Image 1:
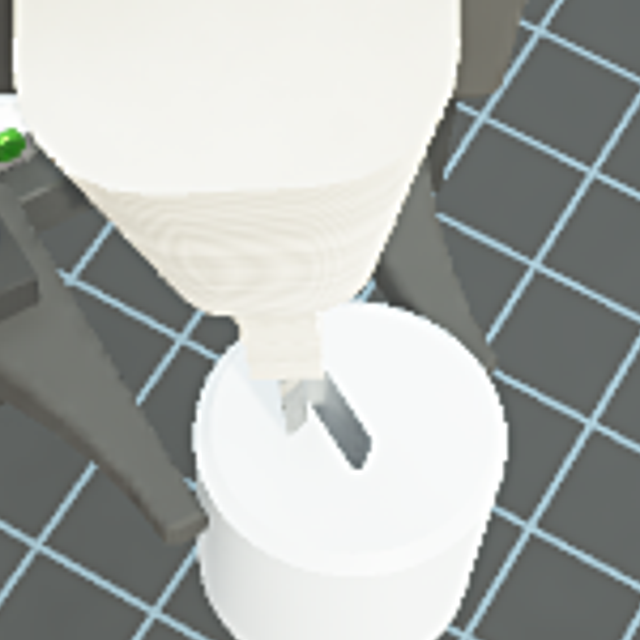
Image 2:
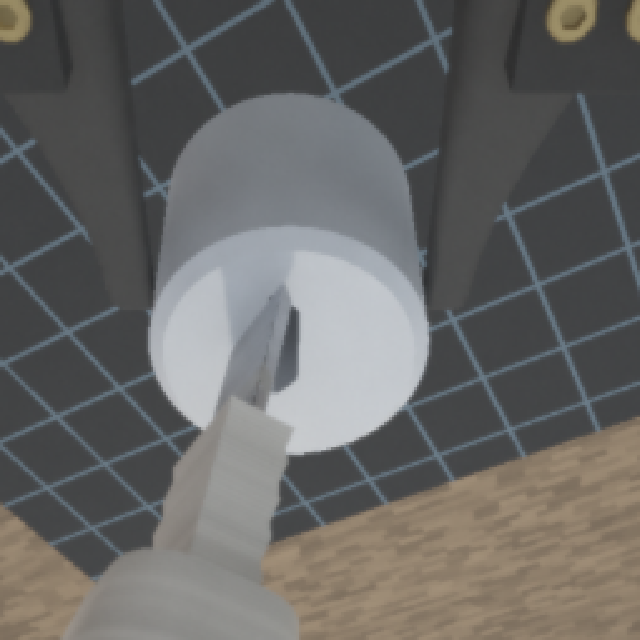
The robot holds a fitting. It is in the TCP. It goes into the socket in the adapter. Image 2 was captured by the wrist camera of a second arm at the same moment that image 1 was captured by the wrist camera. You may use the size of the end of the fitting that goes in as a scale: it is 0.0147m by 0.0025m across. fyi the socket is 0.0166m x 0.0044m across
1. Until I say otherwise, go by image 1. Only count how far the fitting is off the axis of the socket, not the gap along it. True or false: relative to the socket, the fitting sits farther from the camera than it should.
True
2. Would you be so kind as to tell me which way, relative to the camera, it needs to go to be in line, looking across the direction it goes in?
Toward the camera
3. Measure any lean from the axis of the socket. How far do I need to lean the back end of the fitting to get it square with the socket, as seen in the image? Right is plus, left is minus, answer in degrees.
4.5°
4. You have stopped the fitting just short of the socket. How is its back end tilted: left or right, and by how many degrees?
Left, 4.5°
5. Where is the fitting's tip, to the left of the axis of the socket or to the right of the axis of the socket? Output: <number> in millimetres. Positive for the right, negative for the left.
-5.0
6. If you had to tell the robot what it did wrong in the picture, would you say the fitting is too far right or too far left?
I'd say it's too far left.
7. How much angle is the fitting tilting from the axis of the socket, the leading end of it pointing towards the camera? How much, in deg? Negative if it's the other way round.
-10.0
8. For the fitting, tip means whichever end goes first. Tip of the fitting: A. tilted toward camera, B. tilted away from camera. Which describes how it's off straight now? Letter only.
B
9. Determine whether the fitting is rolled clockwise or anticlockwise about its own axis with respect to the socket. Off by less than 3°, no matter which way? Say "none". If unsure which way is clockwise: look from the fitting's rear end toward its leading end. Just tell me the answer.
Clockwise
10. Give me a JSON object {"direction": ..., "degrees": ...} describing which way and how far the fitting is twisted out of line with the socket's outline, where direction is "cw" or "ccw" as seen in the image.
{"direction": "cw", "degrees": 28.8}
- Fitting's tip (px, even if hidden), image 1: (297, 382)
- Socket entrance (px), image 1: (335, 412)
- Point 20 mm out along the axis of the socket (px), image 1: (345, 324)
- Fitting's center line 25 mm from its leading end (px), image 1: (284, 299)
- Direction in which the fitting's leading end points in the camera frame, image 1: [0.09, 0.21, 0.97]
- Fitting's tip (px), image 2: (265, 320)
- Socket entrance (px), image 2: (283, 346)
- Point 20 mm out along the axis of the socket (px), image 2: (282, 449)
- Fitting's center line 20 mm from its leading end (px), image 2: (235, 434)
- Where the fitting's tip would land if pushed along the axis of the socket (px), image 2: (265, 313)
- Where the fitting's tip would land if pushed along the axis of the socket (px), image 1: (296, 388)
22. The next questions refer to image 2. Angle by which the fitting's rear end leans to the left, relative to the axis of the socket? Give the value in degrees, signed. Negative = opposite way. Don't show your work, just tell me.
9.4
